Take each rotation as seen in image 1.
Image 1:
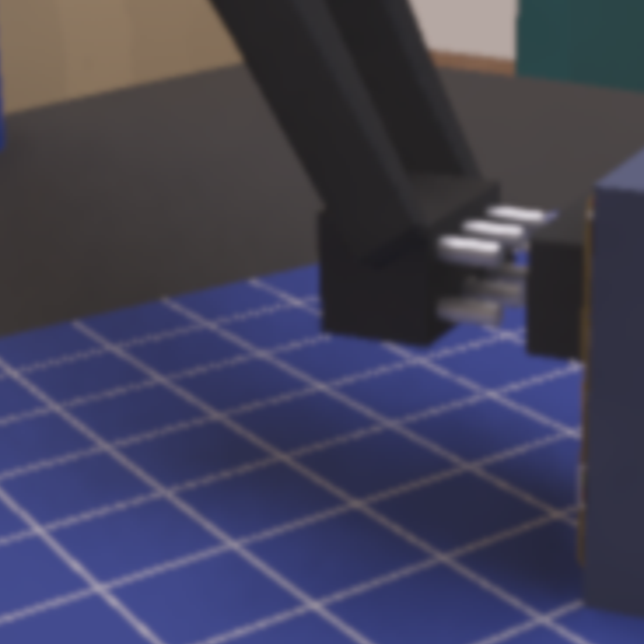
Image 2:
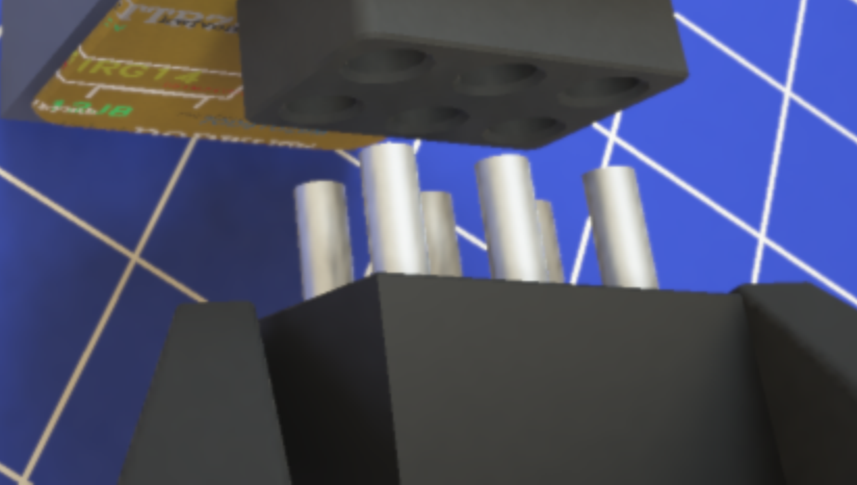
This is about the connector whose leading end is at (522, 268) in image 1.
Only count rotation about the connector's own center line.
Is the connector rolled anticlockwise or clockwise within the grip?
Anticlockwise
